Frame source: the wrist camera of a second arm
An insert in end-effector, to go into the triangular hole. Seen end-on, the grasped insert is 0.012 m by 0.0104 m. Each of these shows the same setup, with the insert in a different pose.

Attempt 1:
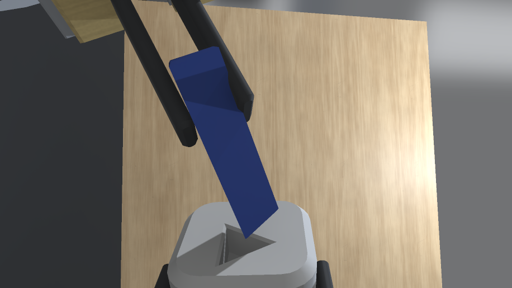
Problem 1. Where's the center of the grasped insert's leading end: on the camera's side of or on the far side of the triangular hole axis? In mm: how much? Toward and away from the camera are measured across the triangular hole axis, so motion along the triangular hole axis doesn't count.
3 mm to the far side

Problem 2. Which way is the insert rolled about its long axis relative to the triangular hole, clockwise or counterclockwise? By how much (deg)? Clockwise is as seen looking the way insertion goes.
18 degrees counterclockwise

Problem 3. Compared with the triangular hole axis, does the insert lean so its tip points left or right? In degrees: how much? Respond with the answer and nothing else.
16 degrees right

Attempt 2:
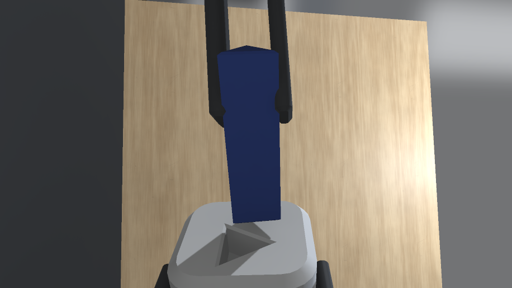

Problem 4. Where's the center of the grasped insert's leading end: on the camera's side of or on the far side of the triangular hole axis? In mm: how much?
7 mm to the far side

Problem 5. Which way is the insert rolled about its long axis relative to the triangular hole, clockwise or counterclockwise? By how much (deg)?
24 degrees clockwise

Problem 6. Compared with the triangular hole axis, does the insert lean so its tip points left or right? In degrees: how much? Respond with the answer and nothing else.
0 degrees

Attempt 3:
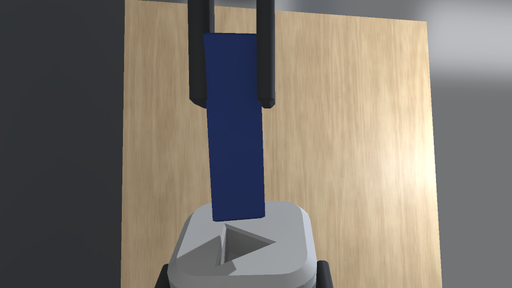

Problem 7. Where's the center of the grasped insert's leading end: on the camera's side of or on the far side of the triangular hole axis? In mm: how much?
2 mm to the far side

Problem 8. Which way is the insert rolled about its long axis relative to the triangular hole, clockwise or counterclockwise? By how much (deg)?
19 degrees clockwise

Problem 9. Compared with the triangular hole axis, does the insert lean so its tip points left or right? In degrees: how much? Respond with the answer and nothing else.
2 degrees left

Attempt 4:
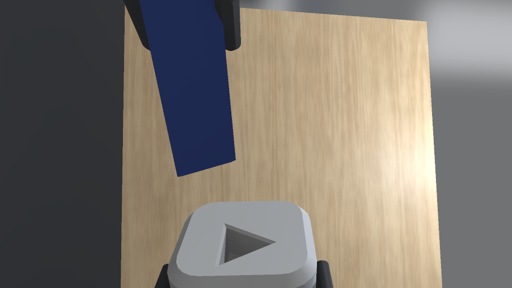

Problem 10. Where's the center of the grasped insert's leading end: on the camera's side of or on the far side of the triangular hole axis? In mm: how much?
1 mm to the camera's side

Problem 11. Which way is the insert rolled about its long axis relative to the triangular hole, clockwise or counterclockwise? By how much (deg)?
2 degrees clockwise

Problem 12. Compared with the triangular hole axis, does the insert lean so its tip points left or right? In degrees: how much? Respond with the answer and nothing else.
1 degree right

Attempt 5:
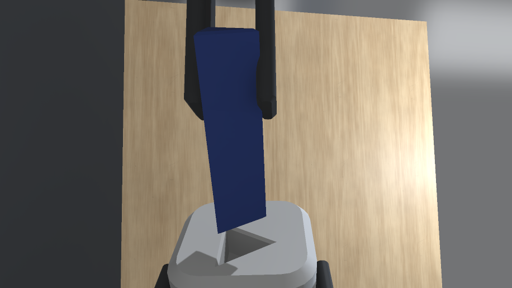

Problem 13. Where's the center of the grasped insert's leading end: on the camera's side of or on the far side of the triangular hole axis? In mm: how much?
0 mm

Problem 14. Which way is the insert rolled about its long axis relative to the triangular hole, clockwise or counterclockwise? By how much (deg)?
0 degrees

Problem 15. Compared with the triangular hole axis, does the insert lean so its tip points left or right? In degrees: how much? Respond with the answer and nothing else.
0 degrees
